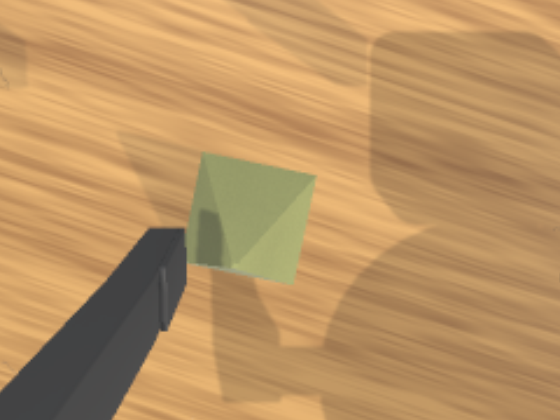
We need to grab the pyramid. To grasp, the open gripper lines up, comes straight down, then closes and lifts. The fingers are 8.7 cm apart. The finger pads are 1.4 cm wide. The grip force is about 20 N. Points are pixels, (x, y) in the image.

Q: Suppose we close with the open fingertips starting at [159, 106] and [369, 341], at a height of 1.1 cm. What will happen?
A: It slips out of the fingers as they lift.
